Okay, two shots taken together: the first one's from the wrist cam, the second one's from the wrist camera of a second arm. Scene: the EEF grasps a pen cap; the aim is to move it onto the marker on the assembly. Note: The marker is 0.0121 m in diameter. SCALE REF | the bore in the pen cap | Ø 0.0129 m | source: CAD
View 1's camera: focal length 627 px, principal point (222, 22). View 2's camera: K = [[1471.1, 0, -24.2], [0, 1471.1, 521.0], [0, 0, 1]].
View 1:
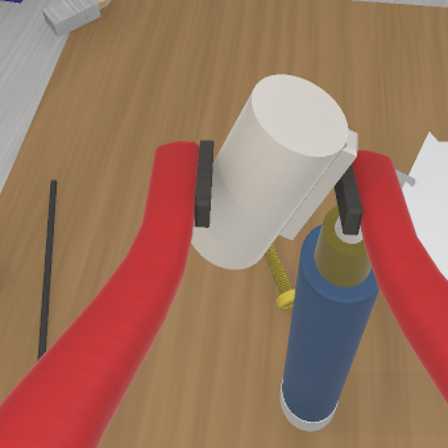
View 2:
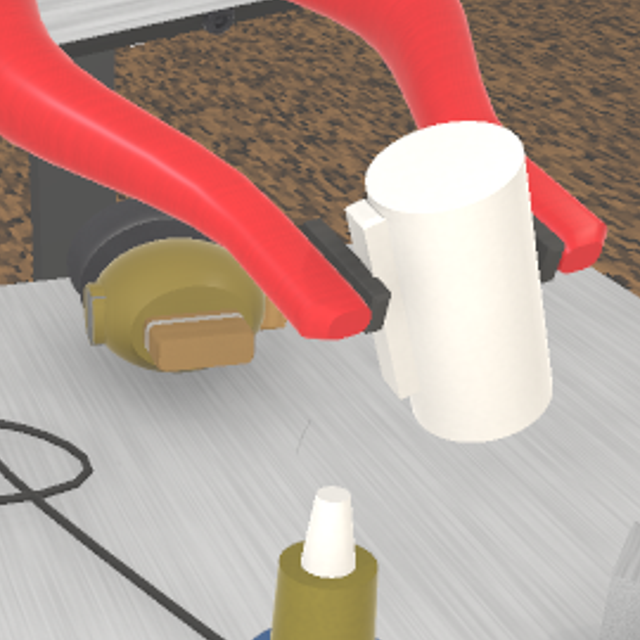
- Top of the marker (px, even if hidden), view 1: (355, 207)
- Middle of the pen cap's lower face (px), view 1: (226, 228)
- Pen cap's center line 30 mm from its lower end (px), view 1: (294, 123)
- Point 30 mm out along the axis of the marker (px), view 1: (379, 110)
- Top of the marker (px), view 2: (333, 494)
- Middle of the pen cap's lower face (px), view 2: (481, 397)
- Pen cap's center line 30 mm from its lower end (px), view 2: (446, 185)
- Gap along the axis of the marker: 3.5 mm
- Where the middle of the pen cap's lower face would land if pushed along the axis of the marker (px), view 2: (477, 423)
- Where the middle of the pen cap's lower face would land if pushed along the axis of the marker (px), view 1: (227, 237)
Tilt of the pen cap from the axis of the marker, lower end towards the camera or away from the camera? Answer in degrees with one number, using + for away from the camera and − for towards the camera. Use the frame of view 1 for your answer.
-9
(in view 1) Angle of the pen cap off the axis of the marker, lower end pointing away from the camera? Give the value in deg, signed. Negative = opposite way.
-9
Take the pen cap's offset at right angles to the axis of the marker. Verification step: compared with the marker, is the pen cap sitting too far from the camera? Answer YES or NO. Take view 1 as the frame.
NO
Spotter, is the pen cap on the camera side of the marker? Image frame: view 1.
Yes
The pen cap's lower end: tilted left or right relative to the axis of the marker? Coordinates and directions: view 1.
Left
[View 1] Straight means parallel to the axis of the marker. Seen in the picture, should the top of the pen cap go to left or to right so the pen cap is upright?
left
